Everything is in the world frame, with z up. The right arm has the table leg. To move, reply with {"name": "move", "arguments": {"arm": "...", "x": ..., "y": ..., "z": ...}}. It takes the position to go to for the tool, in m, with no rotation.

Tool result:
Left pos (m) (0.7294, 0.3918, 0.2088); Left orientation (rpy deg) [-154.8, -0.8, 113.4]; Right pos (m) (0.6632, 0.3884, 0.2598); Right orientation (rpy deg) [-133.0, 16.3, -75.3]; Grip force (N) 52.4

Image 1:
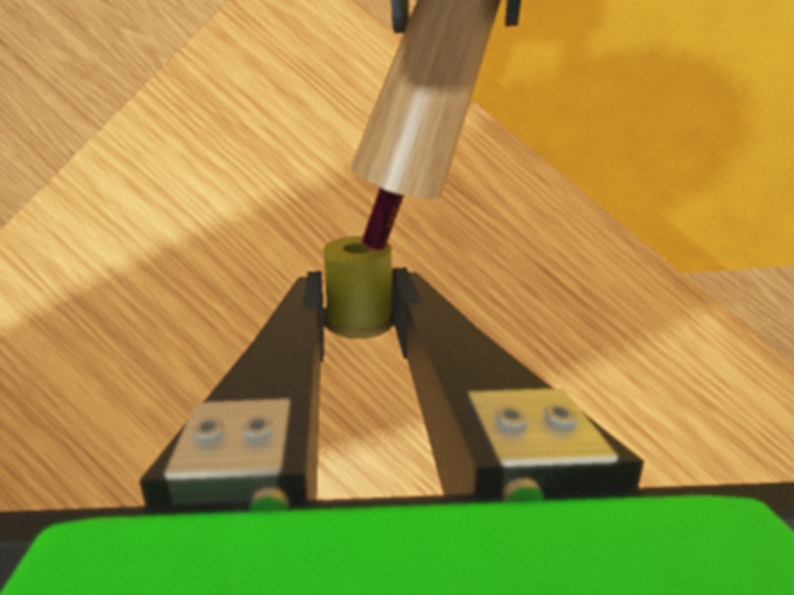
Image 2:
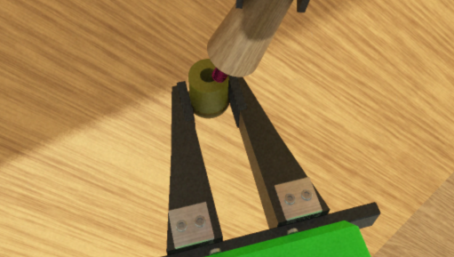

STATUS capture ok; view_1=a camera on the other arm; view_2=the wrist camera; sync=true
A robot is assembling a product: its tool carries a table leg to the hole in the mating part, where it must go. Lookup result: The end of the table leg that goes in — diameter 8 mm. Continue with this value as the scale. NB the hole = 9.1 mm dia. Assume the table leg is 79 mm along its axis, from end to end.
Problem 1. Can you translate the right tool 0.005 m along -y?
{"name": "move", "arguments": {"arm": "right", "x": 0.6632, "y": 0.3834, "z": 0.2598}}
